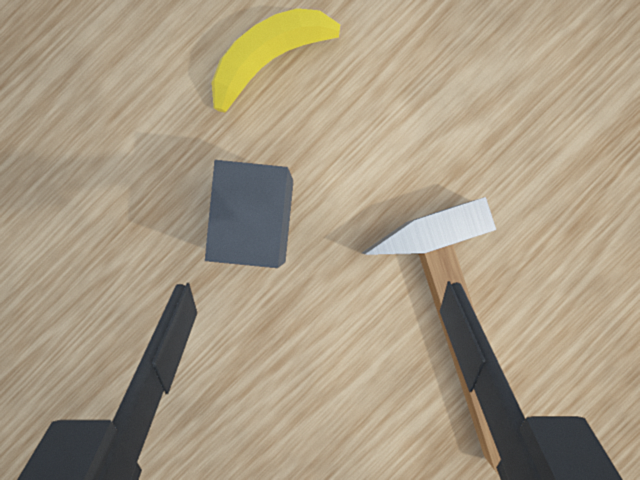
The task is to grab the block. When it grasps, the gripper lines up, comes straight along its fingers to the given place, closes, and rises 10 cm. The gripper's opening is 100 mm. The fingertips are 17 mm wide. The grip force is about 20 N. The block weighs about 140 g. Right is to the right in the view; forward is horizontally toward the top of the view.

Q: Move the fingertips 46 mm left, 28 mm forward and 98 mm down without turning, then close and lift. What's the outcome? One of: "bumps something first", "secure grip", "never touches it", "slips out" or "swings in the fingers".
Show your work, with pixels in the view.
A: Open fingertips: (174, 232) and (323, 231)
Their height above the table: 38 mm
Way in: clear.
The fingers overlap it by 26 mm from their tips.
Width at the pads: 48 mm
Once gripped, the pads press on it head-on.
Weight: about 140 g
Center of mass: (253, 216)
The pads can hold that.
Answer: secure grip
